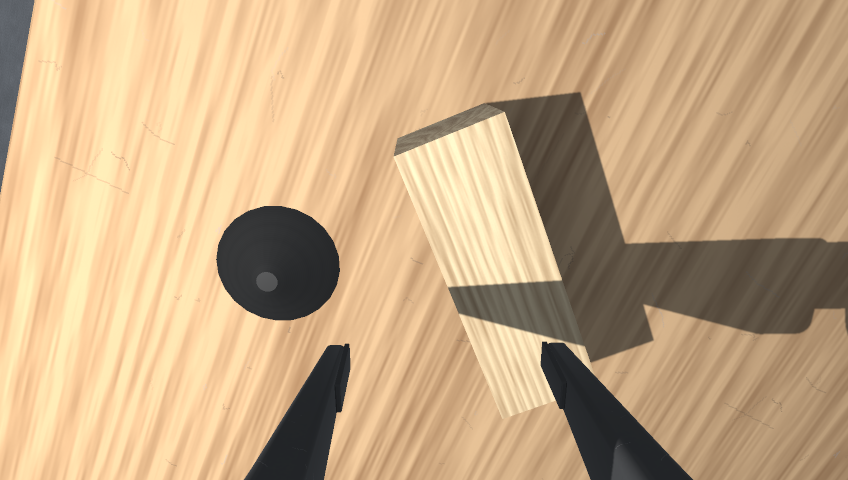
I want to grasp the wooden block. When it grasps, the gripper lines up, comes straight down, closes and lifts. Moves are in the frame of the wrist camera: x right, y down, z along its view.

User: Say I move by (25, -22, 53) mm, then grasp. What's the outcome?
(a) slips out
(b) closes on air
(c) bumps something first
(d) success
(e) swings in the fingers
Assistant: d

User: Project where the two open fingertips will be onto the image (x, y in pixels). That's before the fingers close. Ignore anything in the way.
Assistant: (428, 274) and (573, 273)
